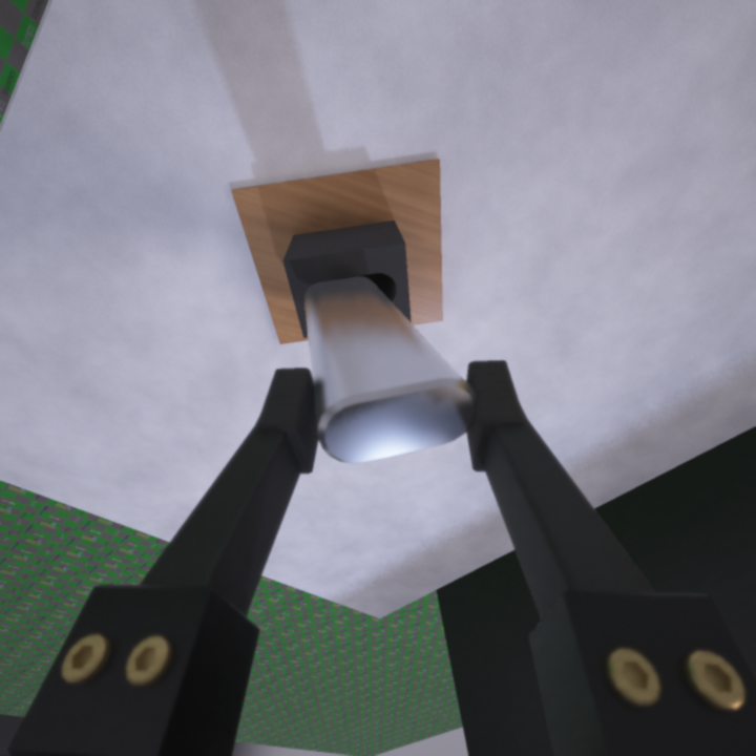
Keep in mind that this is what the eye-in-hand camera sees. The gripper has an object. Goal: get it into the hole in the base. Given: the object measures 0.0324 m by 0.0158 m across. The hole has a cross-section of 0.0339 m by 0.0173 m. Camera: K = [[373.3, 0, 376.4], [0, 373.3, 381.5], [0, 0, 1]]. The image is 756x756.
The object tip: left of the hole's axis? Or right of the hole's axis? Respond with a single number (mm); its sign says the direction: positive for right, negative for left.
-10
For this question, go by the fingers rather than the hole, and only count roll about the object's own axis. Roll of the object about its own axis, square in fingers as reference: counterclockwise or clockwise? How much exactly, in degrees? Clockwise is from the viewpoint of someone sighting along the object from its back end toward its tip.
2 deg counterclockwise
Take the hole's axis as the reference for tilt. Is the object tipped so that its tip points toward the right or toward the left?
Its tip points toward the left.
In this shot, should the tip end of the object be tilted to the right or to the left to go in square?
It should be tilted to the right.
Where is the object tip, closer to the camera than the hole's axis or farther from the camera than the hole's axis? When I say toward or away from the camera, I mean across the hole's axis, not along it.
Closer
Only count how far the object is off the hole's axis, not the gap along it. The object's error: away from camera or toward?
Toward the camera.
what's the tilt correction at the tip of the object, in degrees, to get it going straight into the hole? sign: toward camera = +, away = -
+10°
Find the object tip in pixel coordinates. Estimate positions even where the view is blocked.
[340, 296]
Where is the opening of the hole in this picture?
[361, 293]
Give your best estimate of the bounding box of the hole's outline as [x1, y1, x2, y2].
[326, 273, 396, 312]
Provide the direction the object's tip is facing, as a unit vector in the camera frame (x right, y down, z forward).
[-0.20, -0.43, 0.88]
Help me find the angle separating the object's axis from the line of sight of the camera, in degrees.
14
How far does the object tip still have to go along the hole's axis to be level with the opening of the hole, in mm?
11 mm
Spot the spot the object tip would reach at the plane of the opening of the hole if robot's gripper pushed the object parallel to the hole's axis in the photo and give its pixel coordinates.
[340, 287]
